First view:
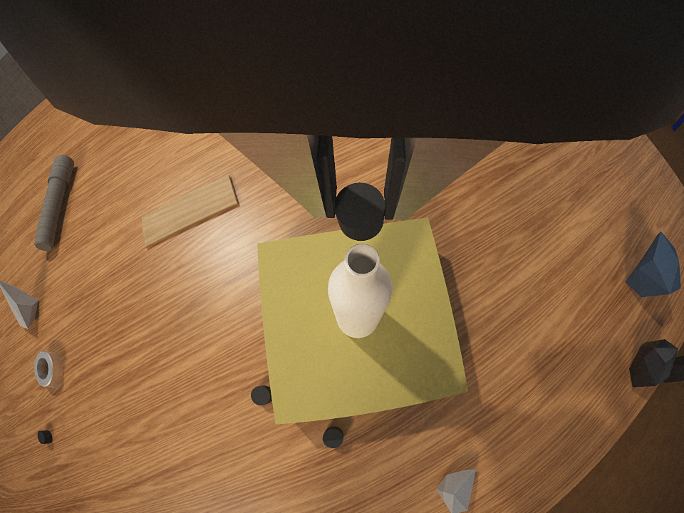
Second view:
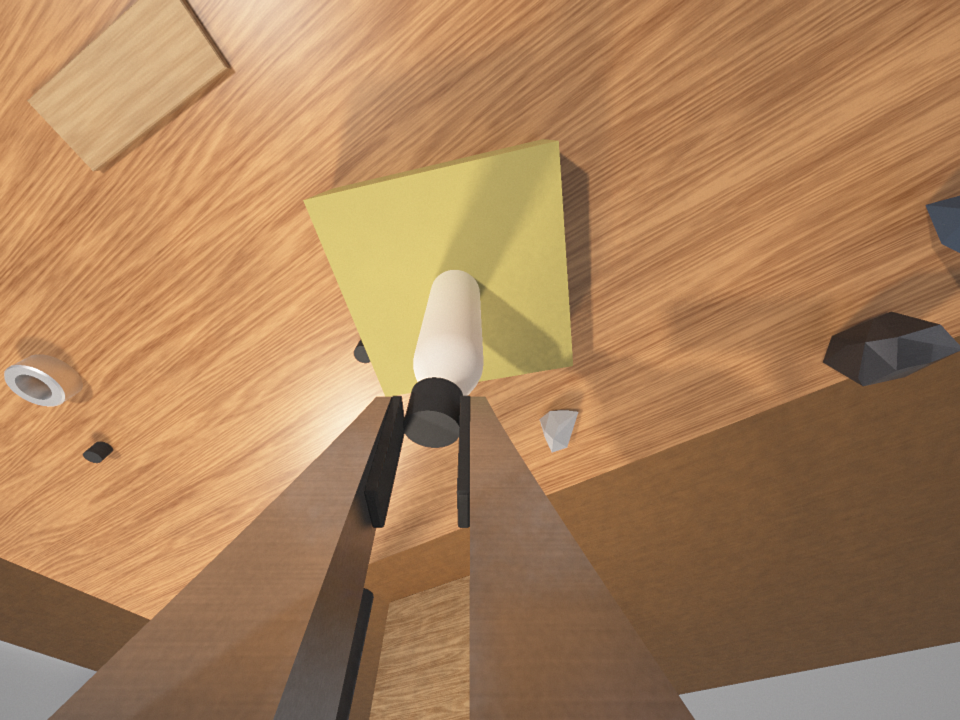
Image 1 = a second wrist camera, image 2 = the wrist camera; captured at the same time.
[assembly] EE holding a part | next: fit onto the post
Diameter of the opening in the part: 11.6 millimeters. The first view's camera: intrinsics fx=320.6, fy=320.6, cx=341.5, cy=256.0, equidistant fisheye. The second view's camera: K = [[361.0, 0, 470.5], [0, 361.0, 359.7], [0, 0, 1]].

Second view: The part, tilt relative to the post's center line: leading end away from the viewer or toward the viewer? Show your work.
If it were straight, the part would be seen about 38° from end-on
It's seen about 46° from end-on
Its tail end leans 46 - 38 = 8° away from the viewer, so its leading end points toward the viewer
So: Toward

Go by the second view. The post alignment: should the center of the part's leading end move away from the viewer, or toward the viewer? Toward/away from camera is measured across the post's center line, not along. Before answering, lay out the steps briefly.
The second view: leading end at [437, 395], post at [442, 427]
The first view: leading end at [361, 219], post at [362, 260]
Let g be the gap along the axis, d the offset away from the second view's camera, and s the offset to the right in the second view
s ≈ -2.4 mm
In the second view it looks -8.4 mm out along the axis: 0.68 g + 0.73 d + 0.01 s = -8.4
In the first view it looks 12.9 mm out along the axis: 0.34 g - 0.94 d - 0.09 s = 12.9
Solving: g = 1.6 mm, d = -12.9 mm
So: Away

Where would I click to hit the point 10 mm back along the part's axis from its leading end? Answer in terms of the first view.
[359, 208]

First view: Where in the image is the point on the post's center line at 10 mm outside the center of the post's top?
[363, 248]

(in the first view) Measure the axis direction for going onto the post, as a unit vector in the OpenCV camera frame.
[0.04, 0.35, 0.94]

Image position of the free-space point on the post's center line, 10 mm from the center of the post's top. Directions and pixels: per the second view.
[440, 452]

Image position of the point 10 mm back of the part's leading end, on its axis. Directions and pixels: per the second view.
[432, 423]

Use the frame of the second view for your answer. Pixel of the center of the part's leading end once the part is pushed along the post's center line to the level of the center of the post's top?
[437, 392]

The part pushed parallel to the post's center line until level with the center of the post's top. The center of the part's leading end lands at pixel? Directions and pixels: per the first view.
[361, 221]
